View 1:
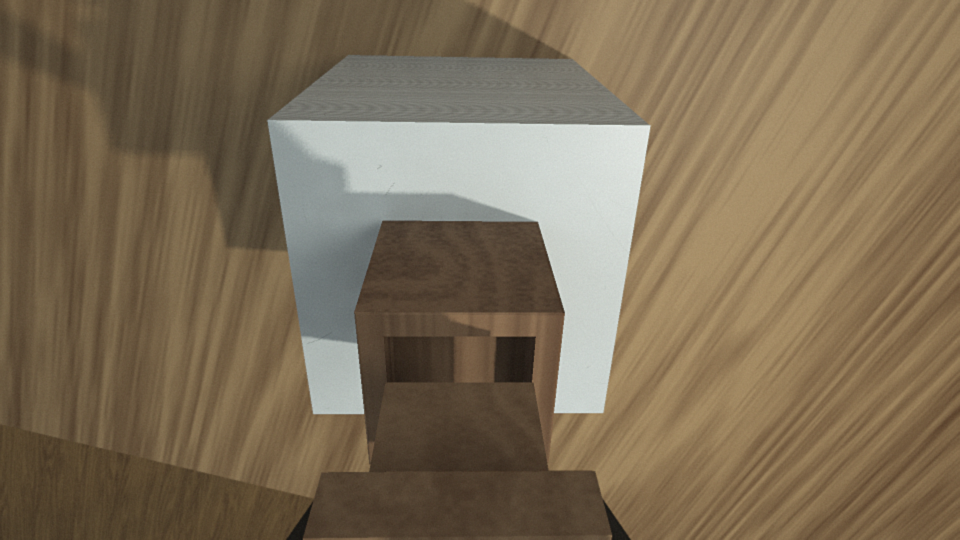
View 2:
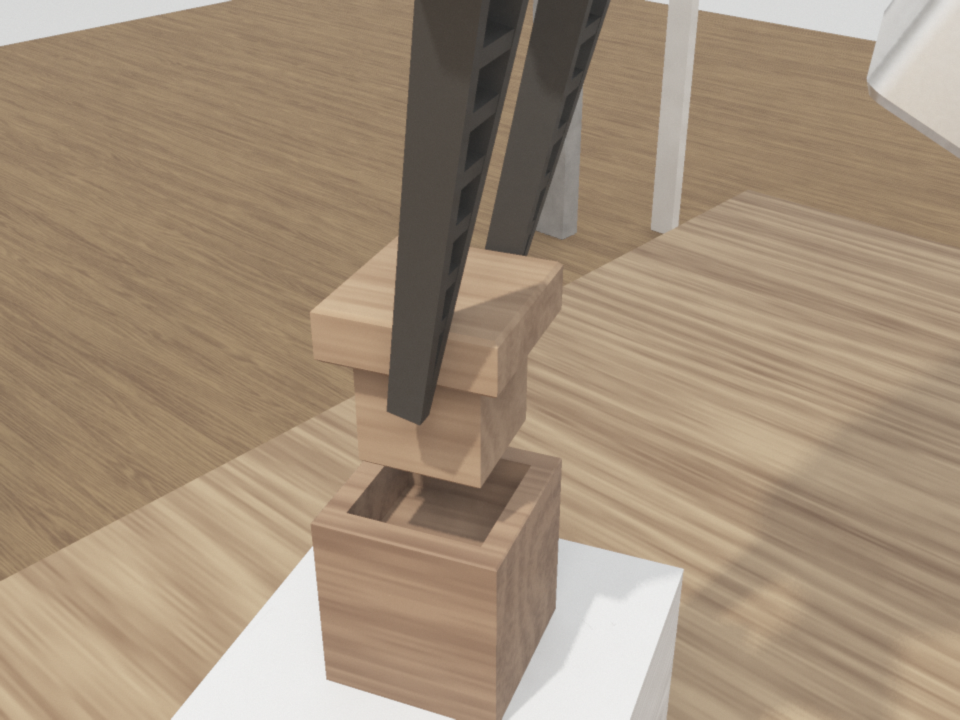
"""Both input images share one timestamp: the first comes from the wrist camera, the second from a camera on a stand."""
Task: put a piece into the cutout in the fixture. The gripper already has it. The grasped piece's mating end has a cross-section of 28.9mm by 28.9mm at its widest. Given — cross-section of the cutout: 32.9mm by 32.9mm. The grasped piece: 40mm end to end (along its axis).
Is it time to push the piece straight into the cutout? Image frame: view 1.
Yes. It's lined up and straight, so push it straight in.
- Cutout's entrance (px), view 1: [459, 395]
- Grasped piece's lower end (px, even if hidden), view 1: [459, 433]
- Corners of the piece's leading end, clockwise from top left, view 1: [392, 383], [526, 383], [519, 477], [398, 478]
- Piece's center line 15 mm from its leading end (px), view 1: [459, 491]
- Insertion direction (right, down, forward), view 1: [-0.03, -0.48, 0.88]
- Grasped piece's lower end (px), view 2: [444, 443]
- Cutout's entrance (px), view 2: [441, 488]
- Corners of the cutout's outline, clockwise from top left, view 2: [407, 437], [531, 465], [481, 547], [346, 512]
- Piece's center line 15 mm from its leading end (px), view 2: [443, 386]
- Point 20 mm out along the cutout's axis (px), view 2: [439, 416]
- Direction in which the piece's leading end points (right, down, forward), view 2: [0.00, 0.87, 0.50]
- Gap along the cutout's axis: 13.1 mm
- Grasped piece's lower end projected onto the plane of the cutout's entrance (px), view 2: [446, 489]
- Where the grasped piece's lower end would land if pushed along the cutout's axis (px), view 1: [459, 391]

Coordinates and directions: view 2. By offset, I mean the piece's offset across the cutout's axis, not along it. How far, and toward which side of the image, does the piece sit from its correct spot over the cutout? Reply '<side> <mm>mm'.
right 1.0mm

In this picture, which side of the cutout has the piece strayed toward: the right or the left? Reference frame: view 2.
It has strayed toward the right.
